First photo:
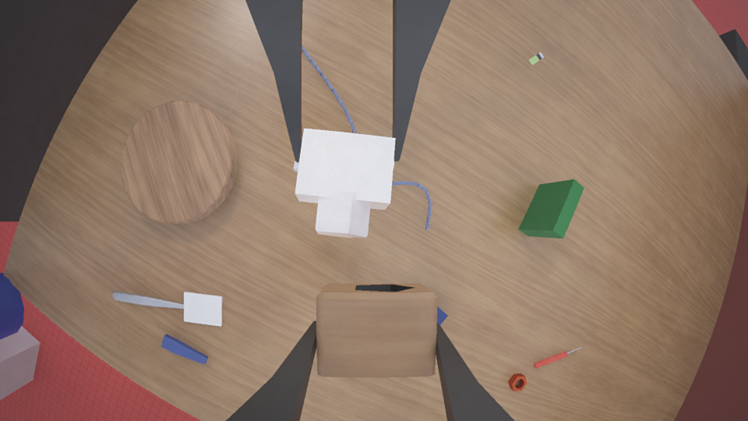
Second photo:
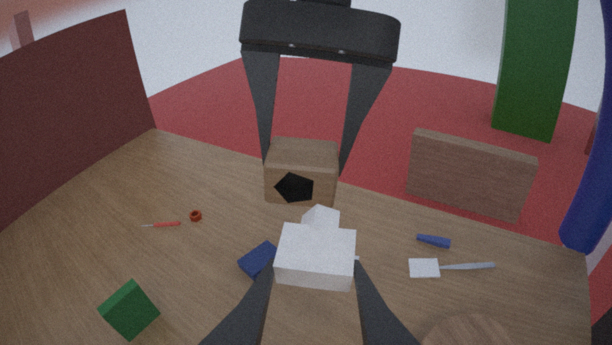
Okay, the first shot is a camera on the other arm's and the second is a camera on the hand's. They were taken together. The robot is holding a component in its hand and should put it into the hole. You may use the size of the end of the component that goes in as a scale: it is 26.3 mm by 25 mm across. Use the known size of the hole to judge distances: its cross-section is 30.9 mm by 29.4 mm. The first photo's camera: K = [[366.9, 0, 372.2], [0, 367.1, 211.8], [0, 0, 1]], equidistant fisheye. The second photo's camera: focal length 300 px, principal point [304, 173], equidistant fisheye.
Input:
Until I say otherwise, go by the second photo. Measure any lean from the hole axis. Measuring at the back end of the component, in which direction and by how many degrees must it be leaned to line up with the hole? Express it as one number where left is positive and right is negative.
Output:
-5°

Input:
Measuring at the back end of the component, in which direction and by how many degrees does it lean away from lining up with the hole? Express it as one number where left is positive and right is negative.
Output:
+5°

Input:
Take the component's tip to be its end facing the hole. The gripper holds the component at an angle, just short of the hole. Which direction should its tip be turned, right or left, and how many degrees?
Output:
Left, 5 degrees

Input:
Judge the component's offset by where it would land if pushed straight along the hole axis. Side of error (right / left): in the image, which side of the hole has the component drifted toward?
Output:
Right

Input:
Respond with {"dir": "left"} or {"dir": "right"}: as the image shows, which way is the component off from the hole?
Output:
{"dir": "right"}

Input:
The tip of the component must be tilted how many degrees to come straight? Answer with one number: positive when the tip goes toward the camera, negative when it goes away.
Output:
-4°

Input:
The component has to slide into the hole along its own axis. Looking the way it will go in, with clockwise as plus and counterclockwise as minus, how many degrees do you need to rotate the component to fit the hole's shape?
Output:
+4°

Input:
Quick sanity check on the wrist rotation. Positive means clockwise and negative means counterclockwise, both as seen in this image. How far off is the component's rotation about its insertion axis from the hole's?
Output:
-4°

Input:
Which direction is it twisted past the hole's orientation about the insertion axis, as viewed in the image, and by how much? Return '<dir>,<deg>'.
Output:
counterclockwise,4
